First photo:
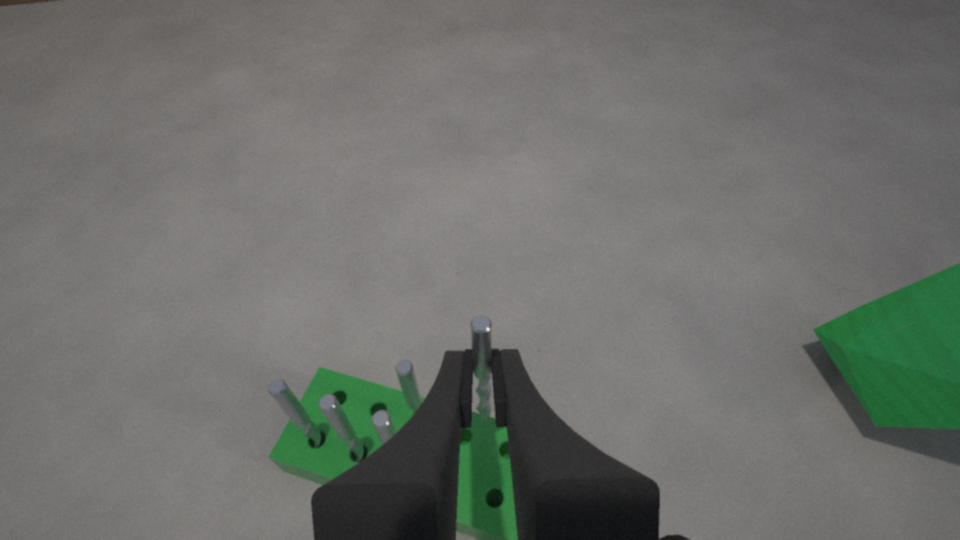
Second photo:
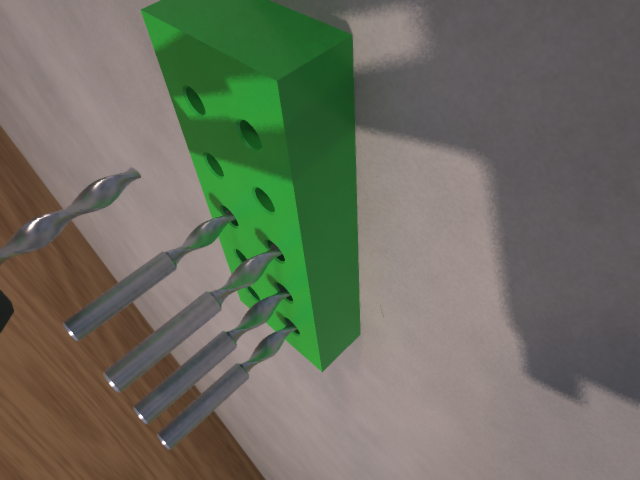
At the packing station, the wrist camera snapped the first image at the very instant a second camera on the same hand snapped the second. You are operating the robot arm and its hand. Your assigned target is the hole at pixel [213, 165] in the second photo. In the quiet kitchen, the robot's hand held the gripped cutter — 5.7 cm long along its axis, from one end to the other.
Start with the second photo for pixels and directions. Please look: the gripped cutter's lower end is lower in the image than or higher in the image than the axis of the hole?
higher

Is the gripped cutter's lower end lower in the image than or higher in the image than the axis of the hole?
higher

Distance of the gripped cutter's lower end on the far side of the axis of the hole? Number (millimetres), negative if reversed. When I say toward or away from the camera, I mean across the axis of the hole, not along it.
-1.9

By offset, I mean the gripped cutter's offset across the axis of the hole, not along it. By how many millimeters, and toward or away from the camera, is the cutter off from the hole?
1.9 mm toward the camera.

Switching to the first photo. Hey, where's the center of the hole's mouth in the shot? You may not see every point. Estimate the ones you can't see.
(462, 435)

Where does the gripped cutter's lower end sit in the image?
(483, 415)

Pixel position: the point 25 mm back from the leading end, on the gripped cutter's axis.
(482, 382)

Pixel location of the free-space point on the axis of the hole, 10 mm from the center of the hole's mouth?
(461, 425)

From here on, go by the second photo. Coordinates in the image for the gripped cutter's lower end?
(135, 172)

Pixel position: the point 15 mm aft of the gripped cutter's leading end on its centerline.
(67, 214)

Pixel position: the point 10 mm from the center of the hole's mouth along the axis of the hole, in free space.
(176, 190)

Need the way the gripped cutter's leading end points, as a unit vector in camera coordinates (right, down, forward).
[0.70, -0.58, 0.42]

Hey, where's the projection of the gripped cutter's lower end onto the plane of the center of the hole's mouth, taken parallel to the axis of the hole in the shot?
(196, 135)

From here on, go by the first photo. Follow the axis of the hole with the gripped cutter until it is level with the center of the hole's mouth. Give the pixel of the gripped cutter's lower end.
(483, 432)
